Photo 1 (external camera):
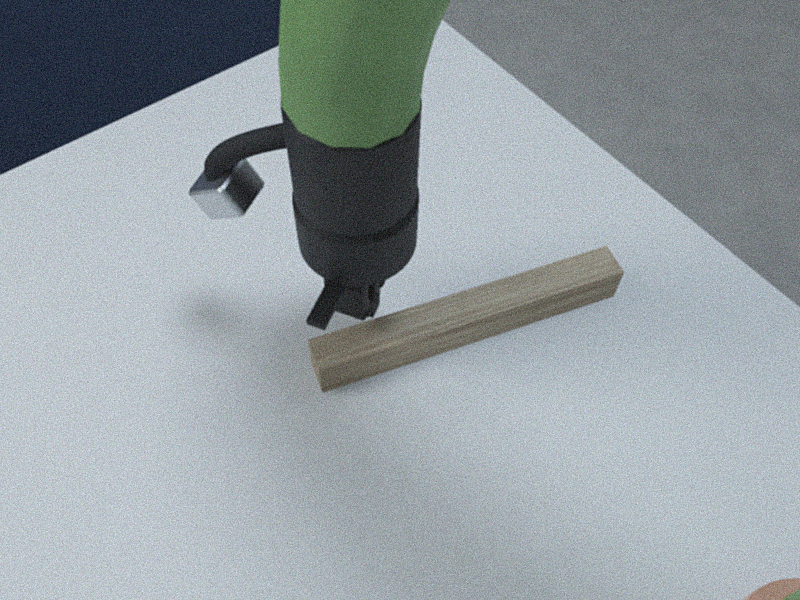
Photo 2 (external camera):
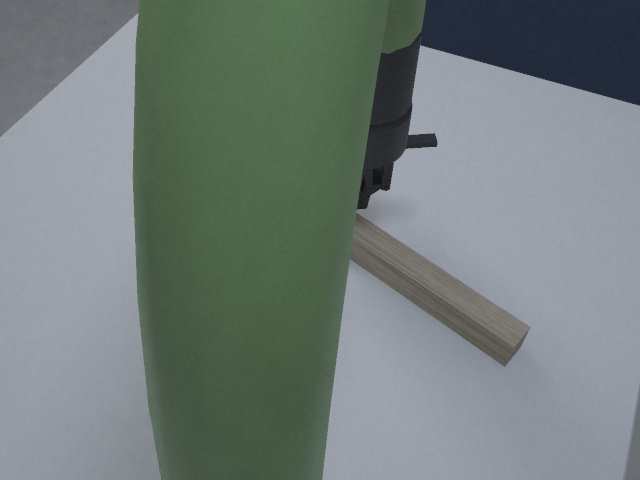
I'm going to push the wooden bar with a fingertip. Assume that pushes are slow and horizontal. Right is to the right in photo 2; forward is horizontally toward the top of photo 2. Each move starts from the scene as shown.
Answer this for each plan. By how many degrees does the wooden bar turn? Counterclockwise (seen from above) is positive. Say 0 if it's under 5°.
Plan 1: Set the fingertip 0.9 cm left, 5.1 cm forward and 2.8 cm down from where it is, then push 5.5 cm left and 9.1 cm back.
30
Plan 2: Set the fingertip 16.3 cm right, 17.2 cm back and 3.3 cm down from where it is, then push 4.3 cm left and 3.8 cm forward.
0
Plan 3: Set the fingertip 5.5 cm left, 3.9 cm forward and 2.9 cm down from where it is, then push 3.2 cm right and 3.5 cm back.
0
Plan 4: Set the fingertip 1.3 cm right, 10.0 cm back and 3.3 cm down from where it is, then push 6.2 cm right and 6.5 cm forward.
37
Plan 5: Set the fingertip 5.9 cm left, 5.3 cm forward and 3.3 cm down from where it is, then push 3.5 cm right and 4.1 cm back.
0
